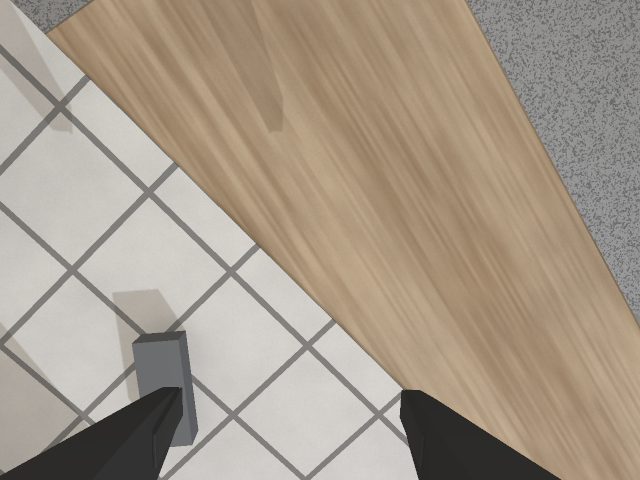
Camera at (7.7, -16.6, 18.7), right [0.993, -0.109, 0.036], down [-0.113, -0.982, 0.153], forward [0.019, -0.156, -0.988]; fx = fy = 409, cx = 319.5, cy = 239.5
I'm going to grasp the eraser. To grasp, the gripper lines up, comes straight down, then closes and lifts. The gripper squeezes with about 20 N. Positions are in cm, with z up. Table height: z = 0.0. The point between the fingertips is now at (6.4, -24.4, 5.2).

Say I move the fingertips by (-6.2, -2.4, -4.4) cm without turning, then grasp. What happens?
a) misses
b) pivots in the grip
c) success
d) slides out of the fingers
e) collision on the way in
c
